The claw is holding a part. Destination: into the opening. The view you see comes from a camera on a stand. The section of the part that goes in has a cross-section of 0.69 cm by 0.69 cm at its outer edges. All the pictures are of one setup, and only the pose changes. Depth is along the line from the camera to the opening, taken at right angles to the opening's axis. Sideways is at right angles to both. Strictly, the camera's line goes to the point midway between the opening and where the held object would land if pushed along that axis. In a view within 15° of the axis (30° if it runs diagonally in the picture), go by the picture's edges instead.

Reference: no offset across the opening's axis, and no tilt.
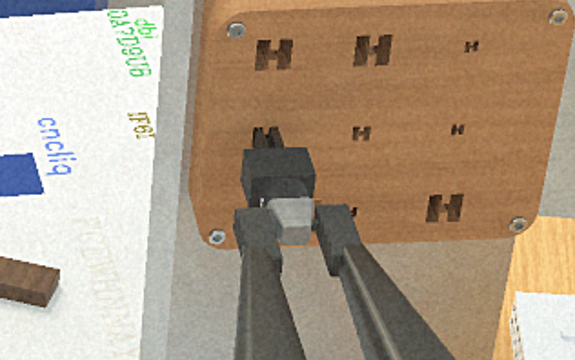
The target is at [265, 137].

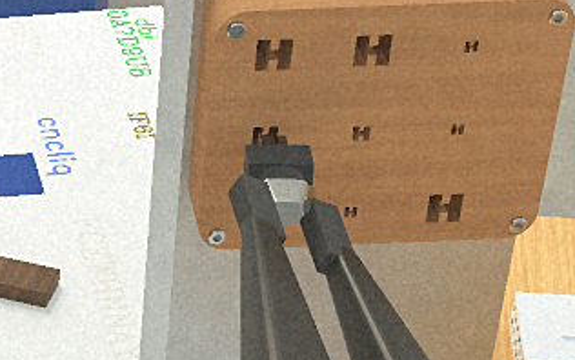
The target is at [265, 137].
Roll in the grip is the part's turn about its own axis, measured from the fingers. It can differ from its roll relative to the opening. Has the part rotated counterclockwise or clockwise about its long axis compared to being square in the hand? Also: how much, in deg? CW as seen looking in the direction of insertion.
counterclockwise, 25°
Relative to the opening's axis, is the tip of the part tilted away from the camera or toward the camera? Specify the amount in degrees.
away, 13°
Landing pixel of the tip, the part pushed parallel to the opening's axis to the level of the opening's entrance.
[271, 140]

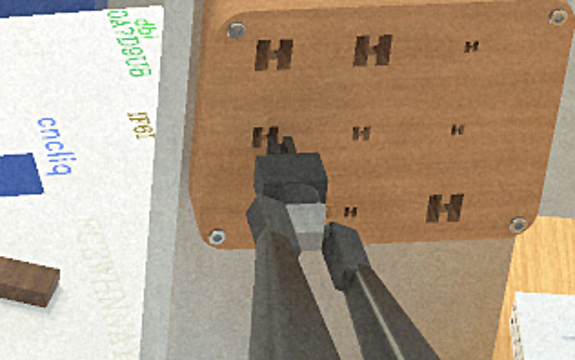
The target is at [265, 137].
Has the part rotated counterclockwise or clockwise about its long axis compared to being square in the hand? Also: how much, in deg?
counterclockwise, 27°
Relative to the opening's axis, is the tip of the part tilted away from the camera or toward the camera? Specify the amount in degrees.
0°
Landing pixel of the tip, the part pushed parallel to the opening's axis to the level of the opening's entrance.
[277, 143]

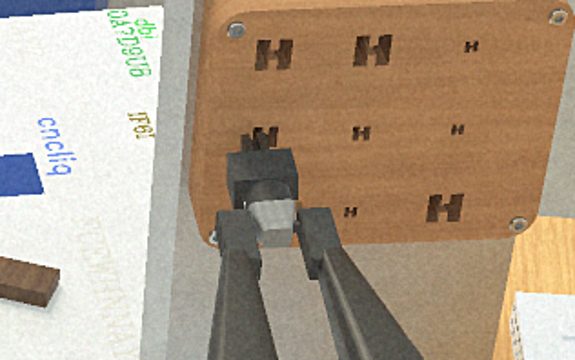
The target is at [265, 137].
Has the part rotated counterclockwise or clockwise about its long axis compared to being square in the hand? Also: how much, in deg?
counterclockwise, 4°
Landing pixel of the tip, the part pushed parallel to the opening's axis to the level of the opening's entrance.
[250, 136]

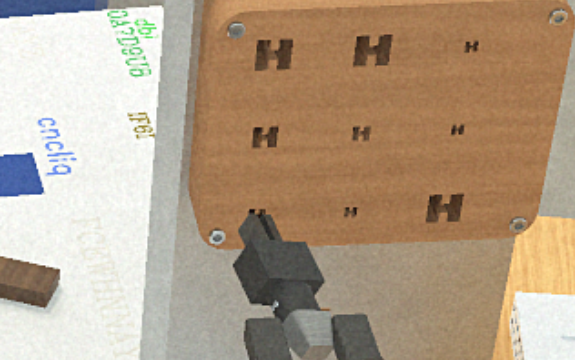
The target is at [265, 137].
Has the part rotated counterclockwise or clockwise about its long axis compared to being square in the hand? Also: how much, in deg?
clockwise, 22°
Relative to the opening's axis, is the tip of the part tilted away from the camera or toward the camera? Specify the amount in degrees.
toward, 17°
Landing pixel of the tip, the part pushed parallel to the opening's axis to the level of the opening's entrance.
[225, 128]

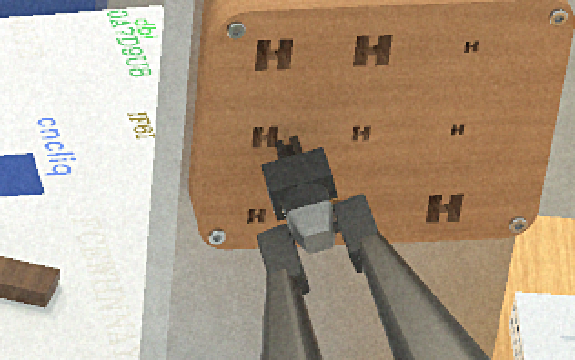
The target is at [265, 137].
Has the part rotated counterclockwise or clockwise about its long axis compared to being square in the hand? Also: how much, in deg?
clockwise, 8°
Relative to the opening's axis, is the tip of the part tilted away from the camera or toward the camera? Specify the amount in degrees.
0°
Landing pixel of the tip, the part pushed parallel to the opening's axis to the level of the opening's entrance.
[287, 146]

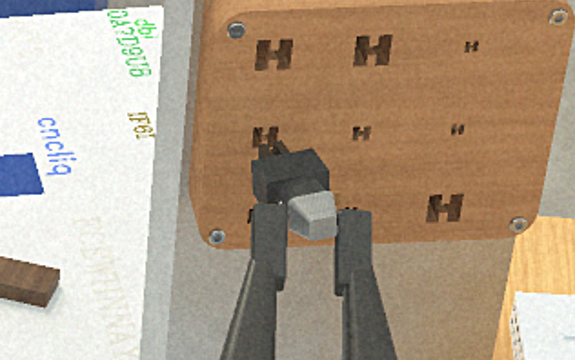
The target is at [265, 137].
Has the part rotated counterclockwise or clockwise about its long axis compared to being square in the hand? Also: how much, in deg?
counterclockwise, 10°
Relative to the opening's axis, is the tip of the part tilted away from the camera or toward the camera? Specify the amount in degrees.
away, 5°
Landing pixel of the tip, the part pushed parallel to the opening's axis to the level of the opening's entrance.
[265, 137]

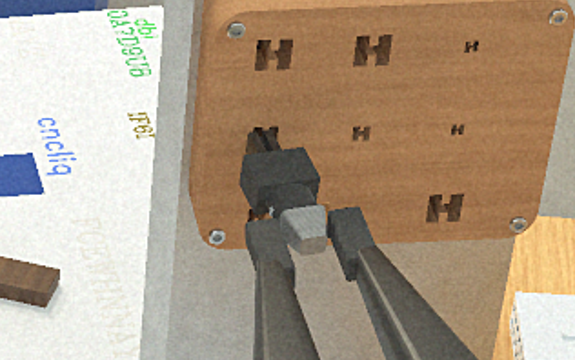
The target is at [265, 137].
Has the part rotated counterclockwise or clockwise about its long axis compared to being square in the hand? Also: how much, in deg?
clockwise, 6°
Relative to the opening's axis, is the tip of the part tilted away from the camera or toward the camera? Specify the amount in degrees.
toward, 9°
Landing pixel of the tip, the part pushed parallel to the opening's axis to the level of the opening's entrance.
[257, 137]
